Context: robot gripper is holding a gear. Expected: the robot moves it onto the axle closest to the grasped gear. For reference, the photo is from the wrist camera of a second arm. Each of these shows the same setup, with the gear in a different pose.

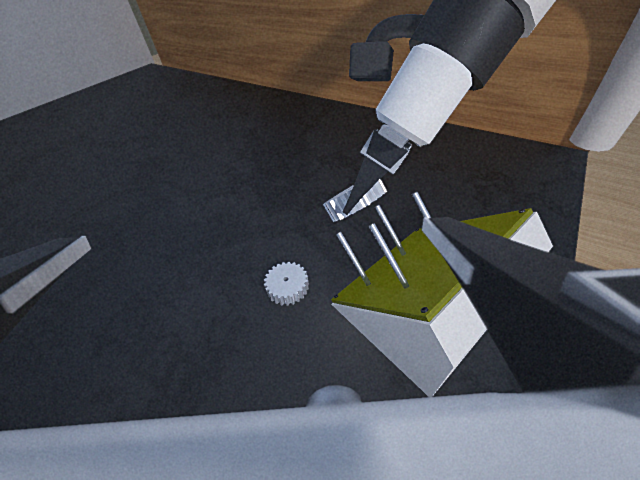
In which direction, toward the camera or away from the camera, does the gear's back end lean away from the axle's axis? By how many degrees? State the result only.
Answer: 0.0°
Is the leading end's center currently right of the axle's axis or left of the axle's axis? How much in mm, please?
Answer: left, 1.4 mm
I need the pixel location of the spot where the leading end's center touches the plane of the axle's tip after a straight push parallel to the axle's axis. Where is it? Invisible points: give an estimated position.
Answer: [370, 225]
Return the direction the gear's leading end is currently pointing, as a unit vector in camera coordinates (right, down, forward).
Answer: [0.51, 0.85, 0.14]
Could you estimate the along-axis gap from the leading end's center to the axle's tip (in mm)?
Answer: 20.0 mm

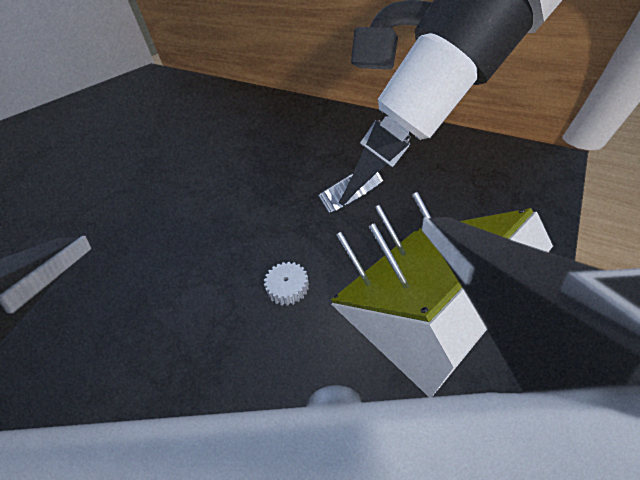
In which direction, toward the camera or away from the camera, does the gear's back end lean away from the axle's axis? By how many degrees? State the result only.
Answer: toward, 0.4°
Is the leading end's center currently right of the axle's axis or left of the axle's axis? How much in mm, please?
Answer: left, 0.4 mm
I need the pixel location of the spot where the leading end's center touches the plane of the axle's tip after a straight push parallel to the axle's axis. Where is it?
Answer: [371, 225]
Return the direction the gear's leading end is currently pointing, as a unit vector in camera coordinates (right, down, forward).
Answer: [0.52, 0.84, 0.15]
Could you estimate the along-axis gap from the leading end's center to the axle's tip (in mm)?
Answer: 29.1 mm

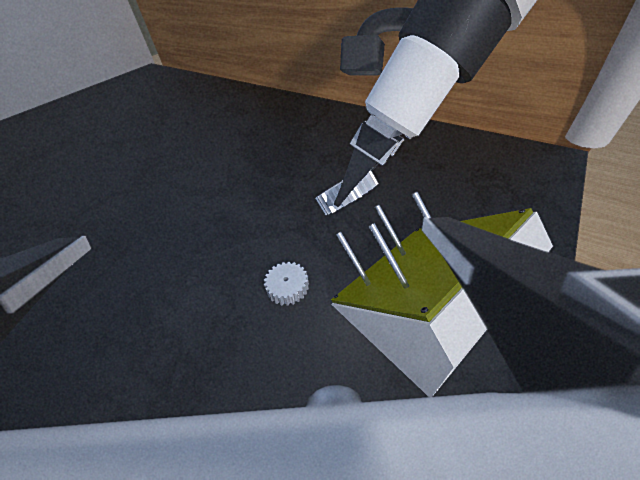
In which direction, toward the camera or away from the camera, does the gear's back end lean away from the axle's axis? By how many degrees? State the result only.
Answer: toward, 0.4°
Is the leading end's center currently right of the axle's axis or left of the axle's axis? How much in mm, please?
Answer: left, 4.4 mm
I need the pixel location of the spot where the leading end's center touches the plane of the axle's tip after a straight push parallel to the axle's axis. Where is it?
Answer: [366, 226]
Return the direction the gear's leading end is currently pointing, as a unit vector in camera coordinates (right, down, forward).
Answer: [0.52, 0.84, 0.15]
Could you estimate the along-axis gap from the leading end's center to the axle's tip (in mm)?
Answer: 28.4 mm

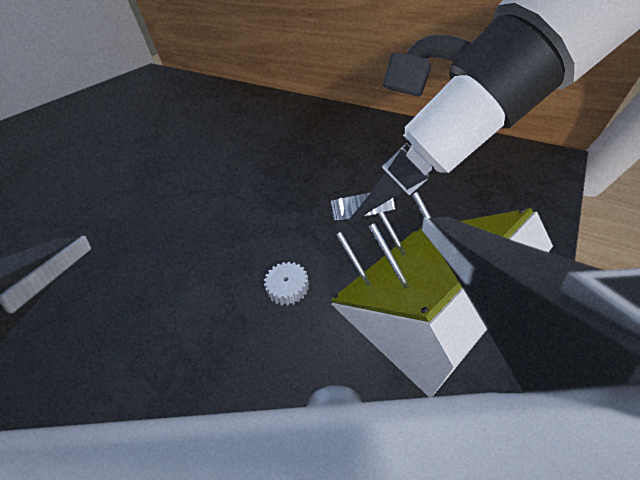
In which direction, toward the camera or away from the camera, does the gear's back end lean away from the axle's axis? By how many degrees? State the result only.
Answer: away, 5.0°
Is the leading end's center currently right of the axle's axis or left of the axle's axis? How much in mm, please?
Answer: left, 1.2 mm
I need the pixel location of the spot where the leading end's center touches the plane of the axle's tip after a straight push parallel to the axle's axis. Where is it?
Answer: [370, 225]
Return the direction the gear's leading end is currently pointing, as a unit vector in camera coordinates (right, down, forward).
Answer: [0.19, 0.97, 0.11]
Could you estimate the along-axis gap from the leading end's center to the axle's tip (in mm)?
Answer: 11.5 mm

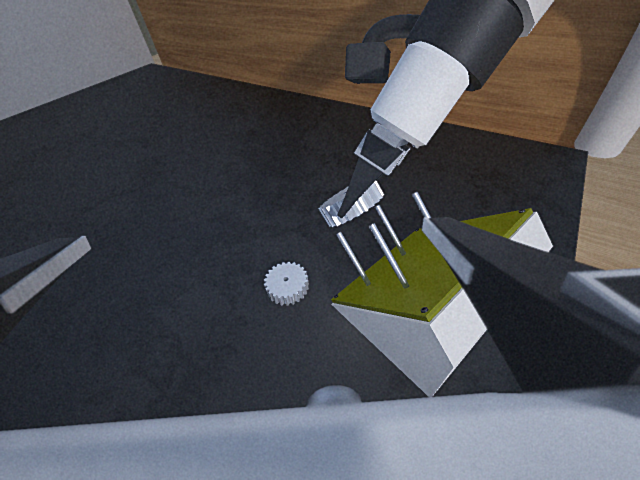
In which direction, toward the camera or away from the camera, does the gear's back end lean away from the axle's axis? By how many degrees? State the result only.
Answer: toward, 4.8°
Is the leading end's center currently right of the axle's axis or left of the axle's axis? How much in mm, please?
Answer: left, 5.5 mm
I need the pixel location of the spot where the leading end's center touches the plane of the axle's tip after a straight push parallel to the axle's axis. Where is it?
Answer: [366, 229]
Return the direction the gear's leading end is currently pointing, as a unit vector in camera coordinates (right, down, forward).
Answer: [0.52, 0.82, 0.22]
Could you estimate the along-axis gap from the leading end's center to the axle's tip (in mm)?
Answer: 19.5 mm

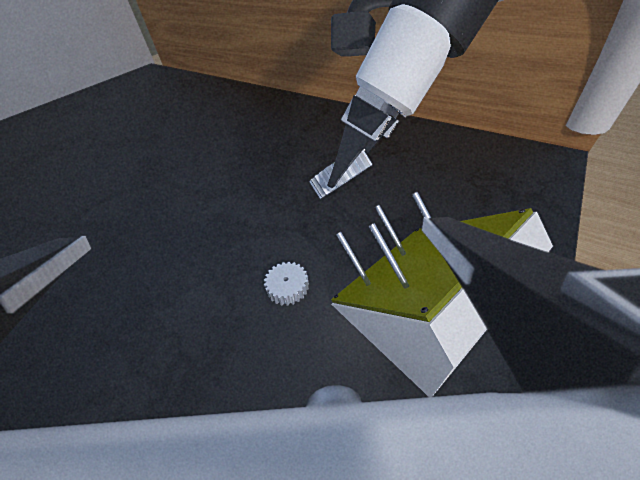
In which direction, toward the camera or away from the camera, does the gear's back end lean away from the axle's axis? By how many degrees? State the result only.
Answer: away, 2.3°
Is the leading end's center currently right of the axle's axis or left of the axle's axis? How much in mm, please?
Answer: left, 1.1 mm
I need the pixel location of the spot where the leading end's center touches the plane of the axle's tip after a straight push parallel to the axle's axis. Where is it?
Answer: [370, 225]
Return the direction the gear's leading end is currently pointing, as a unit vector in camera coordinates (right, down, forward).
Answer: [0.54, 0.83, 0.10]
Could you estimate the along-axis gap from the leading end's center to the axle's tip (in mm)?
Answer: 43.6 mm

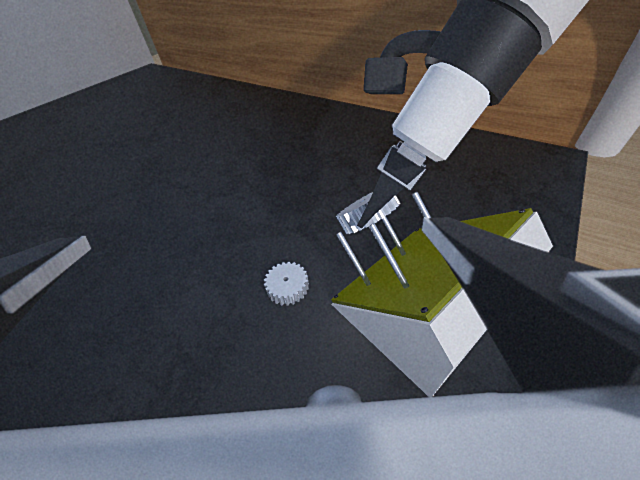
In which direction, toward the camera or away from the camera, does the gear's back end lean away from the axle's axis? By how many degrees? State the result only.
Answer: toward, 0.7°
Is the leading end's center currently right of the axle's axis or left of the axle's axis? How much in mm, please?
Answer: right, 3.2 mm
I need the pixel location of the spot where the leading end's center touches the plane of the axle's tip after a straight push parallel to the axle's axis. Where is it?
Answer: [374, 223]
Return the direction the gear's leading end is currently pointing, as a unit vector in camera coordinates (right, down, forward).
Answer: [0.52, 0.84, 0.16]
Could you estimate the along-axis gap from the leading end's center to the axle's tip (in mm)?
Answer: 5.3 mm
